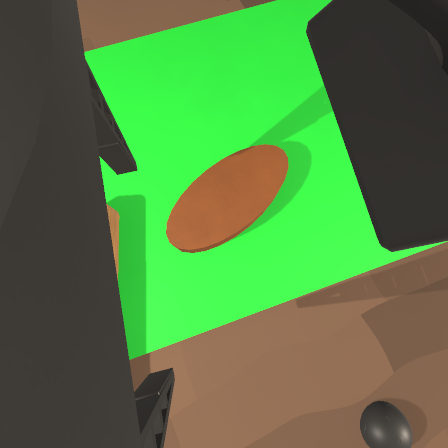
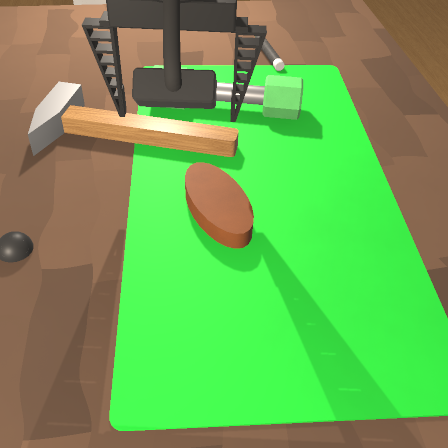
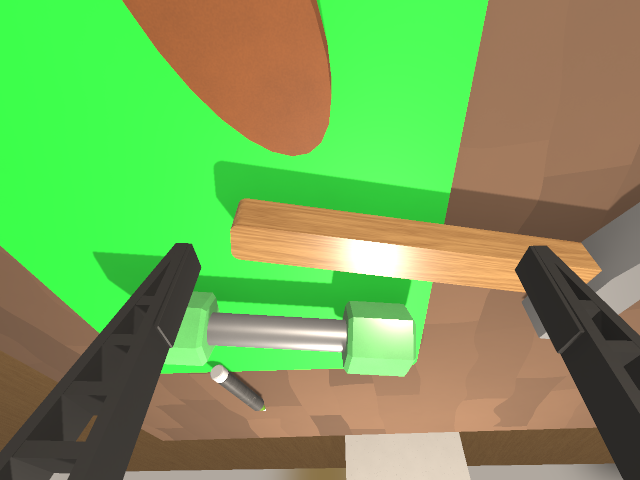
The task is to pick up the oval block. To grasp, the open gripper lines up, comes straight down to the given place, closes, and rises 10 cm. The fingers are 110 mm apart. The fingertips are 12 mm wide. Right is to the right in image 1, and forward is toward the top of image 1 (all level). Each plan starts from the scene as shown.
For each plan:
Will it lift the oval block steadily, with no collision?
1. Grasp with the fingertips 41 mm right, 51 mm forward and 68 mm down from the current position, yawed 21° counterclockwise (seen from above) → Yes.
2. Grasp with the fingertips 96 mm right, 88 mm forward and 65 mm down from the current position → No.
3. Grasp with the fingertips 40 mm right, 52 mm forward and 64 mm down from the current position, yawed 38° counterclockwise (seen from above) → Yes.
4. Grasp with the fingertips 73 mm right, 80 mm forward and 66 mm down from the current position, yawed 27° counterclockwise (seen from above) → Yes.
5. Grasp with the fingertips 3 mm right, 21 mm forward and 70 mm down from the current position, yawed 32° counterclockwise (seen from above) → No.
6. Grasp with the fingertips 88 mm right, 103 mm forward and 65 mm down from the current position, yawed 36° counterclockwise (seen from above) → No.
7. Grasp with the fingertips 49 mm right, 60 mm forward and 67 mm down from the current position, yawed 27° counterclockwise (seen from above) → Yes.
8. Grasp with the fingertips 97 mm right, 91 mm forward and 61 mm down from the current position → No.
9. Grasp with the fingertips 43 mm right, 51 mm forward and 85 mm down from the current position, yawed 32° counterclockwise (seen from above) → No.
